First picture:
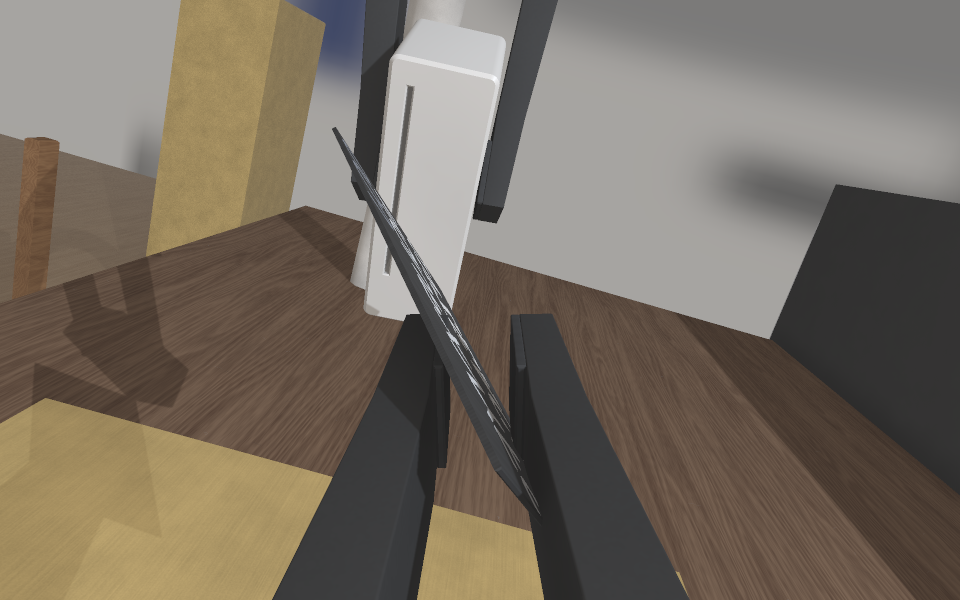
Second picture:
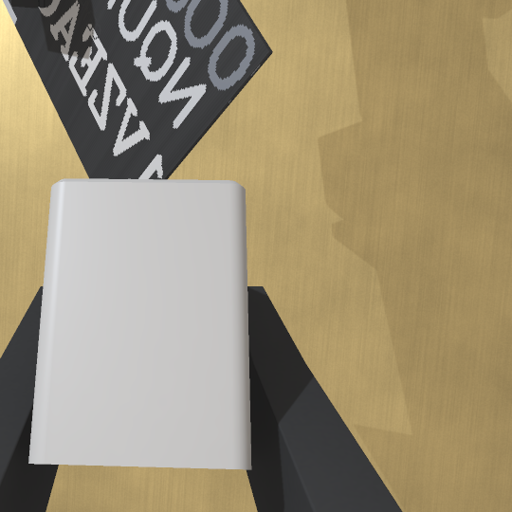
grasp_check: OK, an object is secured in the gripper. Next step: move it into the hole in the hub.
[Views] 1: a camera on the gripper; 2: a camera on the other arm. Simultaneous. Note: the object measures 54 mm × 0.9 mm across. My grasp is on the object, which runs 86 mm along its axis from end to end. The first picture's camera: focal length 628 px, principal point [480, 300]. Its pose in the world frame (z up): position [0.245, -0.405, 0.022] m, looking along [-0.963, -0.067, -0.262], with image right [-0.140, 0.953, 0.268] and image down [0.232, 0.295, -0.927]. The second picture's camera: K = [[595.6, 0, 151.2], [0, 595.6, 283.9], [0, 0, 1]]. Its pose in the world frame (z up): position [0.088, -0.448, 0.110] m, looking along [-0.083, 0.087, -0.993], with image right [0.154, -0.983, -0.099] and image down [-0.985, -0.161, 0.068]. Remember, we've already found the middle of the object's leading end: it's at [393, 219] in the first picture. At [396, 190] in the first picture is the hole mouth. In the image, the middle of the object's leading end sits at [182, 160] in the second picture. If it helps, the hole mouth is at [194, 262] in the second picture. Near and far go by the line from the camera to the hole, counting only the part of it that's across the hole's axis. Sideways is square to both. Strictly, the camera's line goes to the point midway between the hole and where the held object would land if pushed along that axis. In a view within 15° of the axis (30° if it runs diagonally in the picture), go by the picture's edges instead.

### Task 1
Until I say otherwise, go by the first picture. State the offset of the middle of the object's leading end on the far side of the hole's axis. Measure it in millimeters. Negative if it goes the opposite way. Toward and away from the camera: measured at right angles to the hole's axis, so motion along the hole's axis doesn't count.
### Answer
-3
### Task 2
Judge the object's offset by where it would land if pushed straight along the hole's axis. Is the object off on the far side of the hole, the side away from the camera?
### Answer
No
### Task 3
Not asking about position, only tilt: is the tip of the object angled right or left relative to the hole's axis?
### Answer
Left
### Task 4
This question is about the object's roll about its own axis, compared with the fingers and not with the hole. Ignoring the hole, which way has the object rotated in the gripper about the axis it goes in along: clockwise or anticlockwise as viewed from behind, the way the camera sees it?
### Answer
anticlockwise
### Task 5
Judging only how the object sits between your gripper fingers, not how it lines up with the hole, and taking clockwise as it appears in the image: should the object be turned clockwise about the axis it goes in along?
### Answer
Yes
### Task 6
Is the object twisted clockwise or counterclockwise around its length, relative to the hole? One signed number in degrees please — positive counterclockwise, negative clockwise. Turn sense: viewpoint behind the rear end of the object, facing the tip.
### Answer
34
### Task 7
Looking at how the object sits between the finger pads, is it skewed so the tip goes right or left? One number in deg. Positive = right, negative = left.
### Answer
-21
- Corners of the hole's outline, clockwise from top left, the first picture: [406, 90], [412, 91], [388, 272], [384, 271]
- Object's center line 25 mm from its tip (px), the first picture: [426, 283]
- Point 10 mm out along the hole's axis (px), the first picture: [389, 208]
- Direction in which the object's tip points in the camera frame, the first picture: [-0.37, -0.62, 0.69]
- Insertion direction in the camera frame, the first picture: [0.08, -0.59, 0.80]
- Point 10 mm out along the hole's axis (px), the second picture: [194, 212]
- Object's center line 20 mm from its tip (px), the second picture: [138, 80]
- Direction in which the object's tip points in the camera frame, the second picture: [0.42, 0.86, -0.28]
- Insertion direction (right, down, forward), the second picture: [-0.03, 0.96, -0.29]
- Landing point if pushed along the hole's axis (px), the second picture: [180, 257]
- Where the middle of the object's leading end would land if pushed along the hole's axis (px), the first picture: [407, 183]
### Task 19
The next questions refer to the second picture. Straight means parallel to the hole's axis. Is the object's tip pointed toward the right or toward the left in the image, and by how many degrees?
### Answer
Toward the right, 27°
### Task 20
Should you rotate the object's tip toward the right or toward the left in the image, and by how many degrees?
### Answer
Toward the left, 27°
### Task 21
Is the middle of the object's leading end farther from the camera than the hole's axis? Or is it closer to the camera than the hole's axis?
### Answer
Closer
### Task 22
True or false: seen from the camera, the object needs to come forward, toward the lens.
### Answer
False
